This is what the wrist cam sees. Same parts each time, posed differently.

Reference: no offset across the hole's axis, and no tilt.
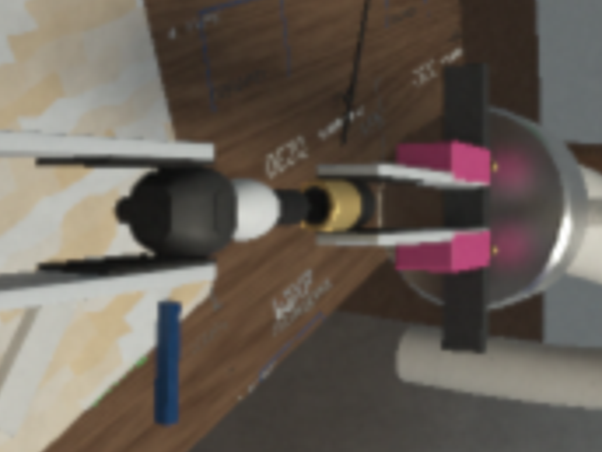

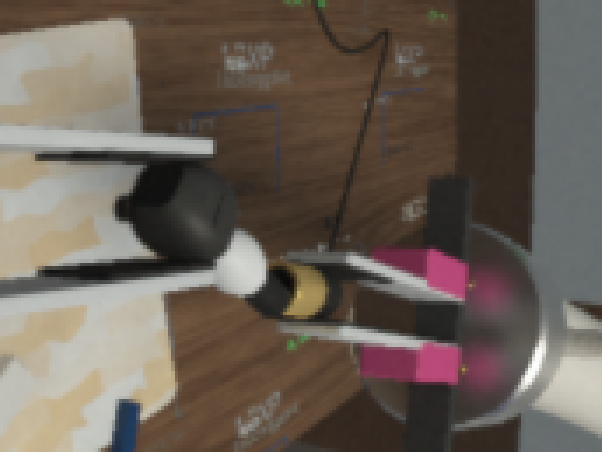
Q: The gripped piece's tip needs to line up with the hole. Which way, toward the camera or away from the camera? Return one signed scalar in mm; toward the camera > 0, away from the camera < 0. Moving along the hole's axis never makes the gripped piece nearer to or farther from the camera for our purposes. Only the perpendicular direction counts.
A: -2.3
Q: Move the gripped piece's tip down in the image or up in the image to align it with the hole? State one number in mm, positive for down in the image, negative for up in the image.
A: -4.4
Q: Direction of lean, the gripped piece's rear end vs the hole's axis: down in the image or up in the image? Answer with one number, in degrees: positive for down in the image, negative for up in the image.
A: -21
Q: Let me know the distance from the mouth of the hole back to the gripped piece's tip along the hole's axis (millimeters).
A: 3.1
